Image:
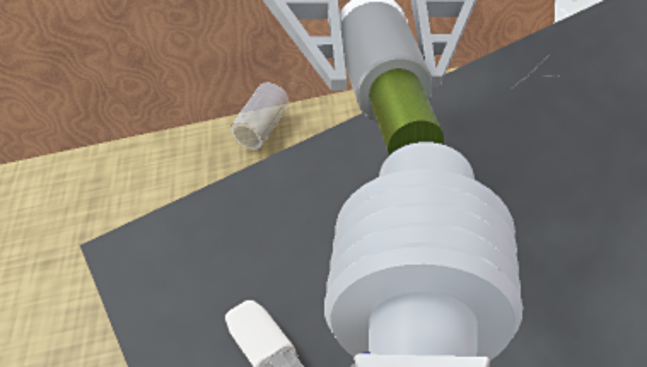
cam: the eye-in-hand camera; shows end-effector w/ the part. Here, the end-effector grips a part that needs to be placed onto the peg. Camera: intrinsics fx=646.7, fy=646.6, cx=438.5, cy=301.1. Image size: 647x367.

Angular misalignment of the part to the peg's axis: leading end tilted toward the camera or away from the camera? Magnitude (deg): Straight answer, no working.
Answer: away, 8°

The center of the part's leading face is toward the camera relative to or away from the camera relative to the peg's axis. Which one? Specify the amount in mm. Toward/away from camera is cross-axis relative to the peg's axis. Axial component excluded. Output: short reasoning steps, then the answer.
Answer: Leading end at (426, 180), peg at (416, 144)
Gap along the axis ≈ 26.1 mm
Pushed straight on, it lands at (397, 105)
Its miss has a component of 43.3 px toward the camera
Scale that way ≈ 3.27 px/mm
Offset = 43.3 / 3.27 = 13.2 mm
Answer: toward, 13.2 mm

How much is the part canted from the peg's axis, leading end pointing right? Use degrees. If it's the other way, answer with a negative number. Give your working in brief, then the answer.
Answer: Leading end at (426, 180)
30 mm back along its center line: (424, 288)
If it were straight, that would be at (469, 289)
The difference has a component of 41.4 px left
At about 5.47 px/mm, that's 41.4 / 5.47 = 7.6 mm
Its tail end leans asin(7.6 / 30) = 15° that way, so its leading end points right
Answer: 15

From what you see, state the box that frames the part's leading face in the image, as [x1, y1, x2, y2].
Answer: [379, 141, 474, 215]

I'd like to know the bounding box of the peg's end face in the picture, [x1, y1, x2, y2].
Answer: [388, 120, 444, 167]

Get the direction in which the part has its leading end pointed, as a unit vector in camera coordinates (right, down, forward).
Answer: [0.00, -0.77, 0.64]

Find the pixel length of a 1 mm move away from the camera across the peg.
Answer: 3.1
